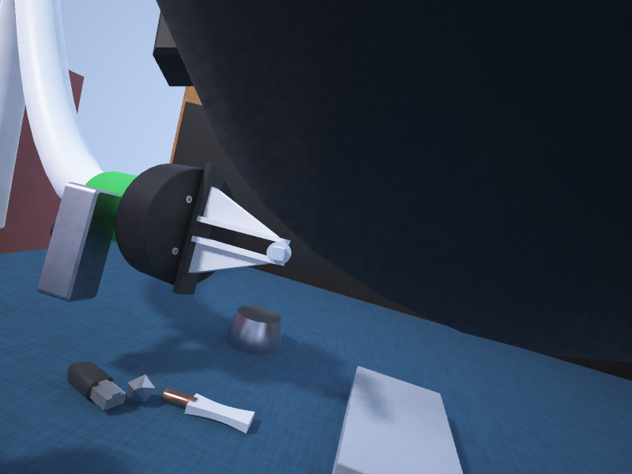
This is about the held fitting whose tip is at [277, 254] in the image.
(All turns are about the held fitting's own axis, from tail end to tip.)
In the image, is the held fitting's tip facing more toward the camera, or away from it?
toward
